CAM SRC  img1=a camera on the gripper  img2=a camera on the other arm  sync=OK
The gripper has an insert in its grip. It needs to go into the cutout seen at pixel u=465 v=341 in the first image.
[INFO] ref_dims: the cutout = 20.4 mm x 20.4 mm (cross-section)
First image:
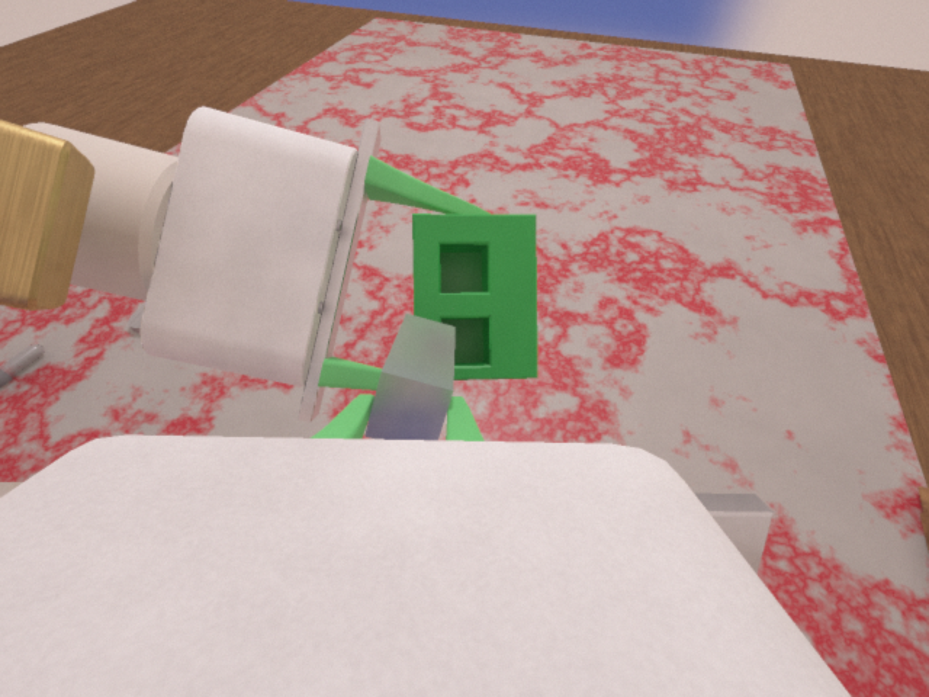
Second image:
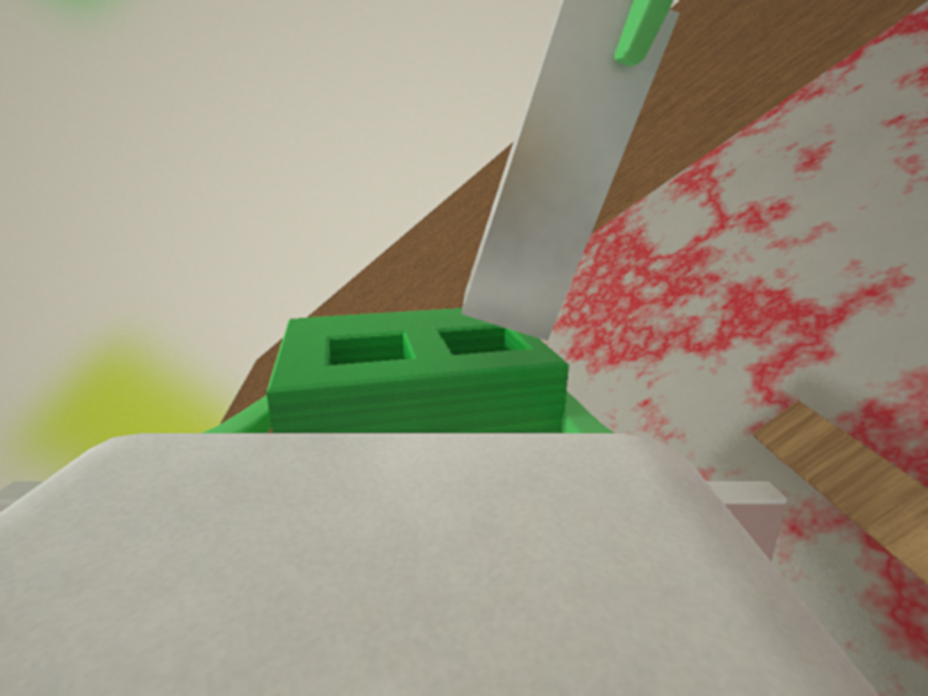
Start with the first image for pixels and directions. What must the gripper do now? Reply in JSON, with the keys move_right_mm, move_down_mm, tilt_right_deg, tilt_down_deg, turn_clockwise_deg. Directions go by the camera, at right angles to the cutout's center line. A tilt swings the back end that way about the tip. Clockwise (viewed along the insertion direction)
{"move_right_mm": 17.5, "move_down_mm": -0.3, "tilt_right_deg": 4, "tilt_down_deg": -16, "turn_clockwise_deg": -16}
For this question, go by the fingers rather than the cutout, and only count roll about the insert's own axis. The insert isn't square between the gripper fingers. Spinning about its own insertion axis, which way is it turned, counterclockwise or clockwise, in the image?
clockwise
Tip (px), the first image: (424, 343)
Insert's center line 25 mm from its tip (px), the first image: (419, 365)
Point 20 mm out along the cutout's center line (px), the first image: (470, 342)
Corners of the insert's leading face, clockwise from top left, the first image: (406, 313), (455, 326), (441, 372), (394, 359)
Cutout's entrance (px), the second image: (481, 338)
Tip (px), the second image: (503, 314)
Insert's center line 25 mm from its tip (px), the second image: (541, 209)
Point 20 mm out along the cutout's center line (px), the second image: (483, 266)
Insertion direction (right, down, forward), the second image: [-0.01, 0.93, 0.35]
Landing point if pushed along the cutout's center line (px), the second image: (501, 361)
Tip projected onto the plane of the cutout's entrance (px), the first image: (424, 342)
